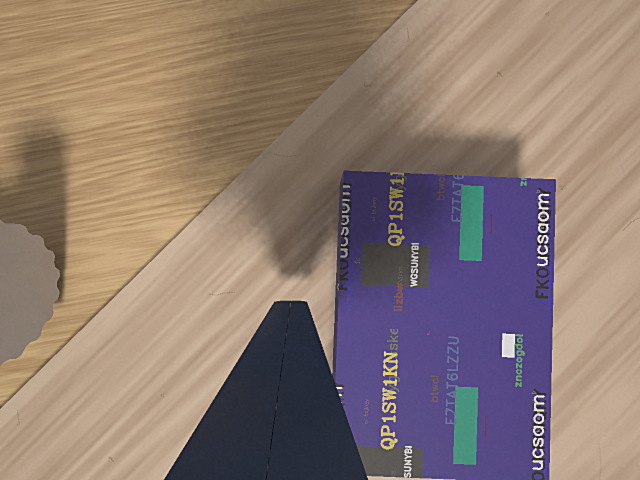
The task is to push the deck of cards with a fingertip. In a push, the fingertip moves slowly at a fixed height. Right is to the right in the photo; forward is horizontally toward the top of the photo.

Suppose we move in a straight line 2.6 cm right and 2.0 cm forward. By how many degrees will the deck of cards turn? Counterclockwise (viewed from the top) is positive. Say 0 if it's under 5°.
-18
